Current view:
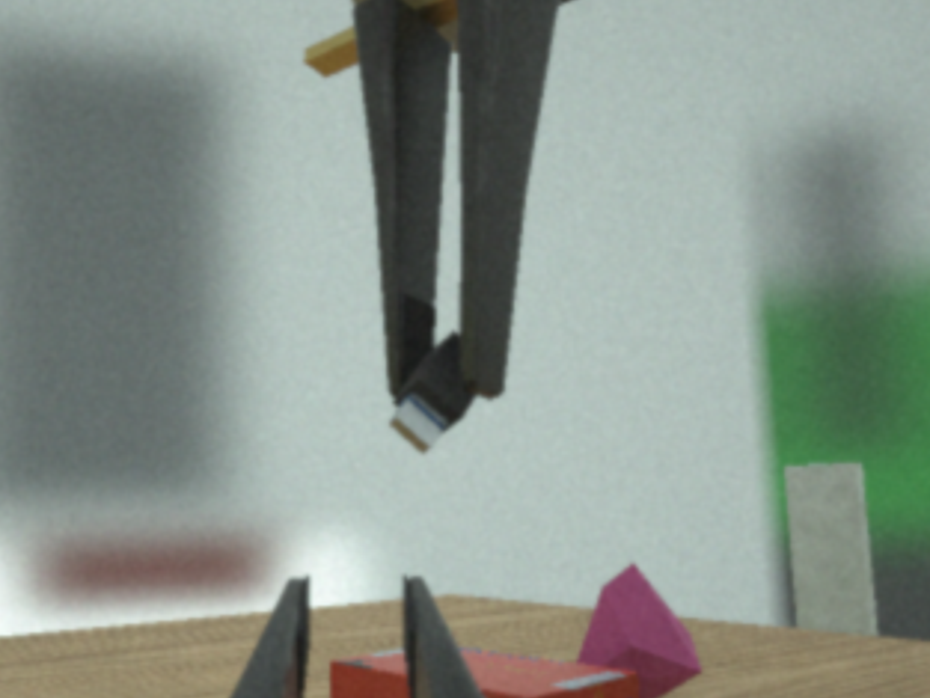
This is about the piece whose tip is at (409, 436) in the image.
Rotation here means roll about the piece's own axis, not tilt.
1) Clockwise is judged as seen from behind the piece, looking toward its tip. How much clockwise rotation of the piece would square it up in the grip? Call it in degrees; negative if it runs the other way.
-27
